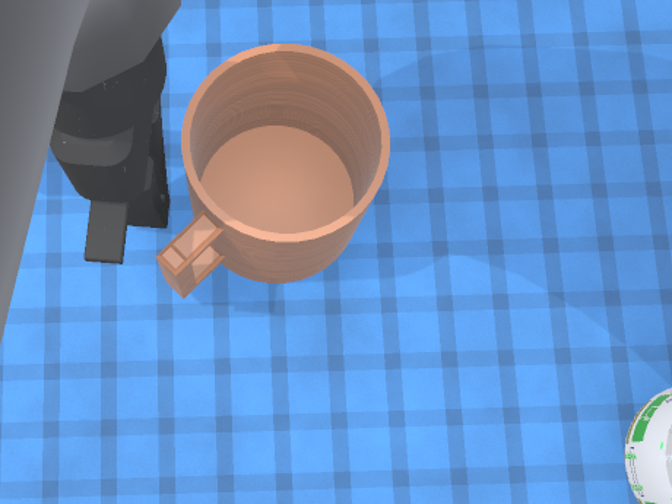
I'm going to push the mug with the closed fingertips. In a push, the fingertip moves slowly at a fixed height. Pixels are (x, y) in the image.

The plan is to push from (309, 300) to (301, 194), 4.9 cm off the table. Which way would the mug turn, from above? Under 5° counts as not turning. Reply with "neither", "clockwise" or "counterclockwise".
counterclockwise
